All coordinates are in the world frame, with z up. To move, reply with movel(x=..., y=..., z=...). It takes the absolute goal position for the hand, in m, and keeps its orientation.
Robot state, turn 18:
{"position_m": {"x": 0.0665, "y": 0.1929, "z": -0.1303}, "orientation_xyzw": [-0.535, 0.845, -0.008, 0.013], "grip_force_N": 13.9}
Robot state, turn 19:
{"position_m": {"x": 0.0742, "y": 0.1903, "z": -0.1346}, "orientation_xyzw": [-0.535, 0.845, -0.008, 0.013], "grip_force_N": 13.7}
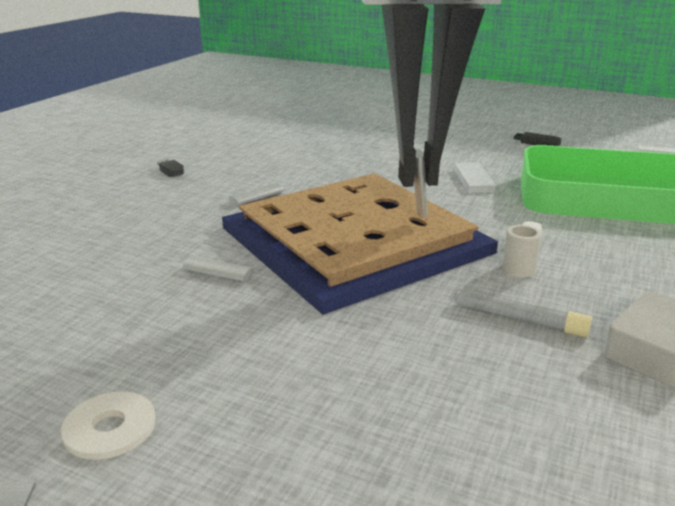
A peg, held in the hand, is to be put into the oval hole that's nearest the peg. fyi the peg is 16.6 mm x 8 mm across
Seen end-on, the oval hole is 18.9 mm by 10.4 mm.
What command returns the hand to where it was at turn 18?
movel(x=0.0665, y=0.1929, z=-0.1303)

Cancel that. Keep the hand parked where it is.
movel(x=0.0742, y=0.1903, z=-0.1346)
